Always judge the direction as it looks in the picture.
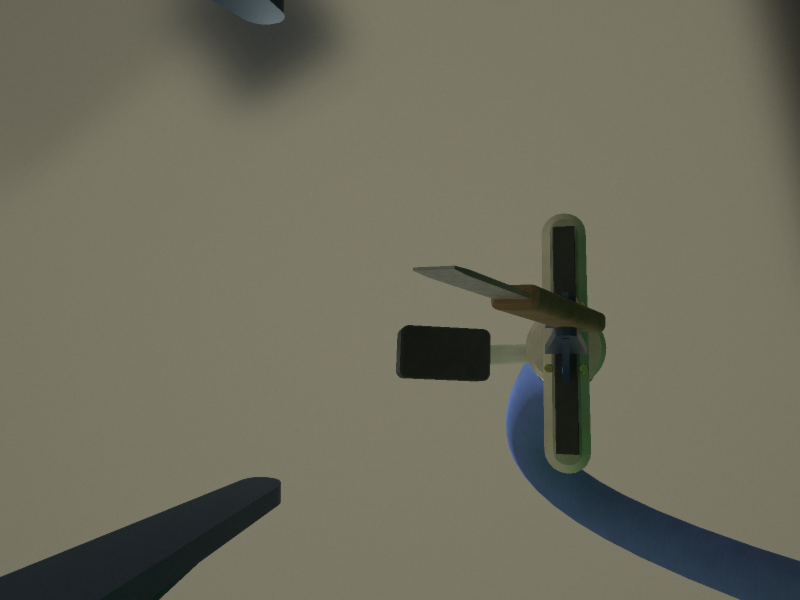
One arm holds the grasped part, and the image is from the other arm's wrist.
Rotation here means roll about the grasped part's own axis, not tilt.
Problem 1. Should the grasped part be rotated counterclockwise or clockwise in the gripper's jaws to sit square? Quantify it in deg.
counterclockwise, 4.1°
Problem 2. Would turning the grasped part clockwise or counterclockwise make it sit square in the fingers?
counterclockwise
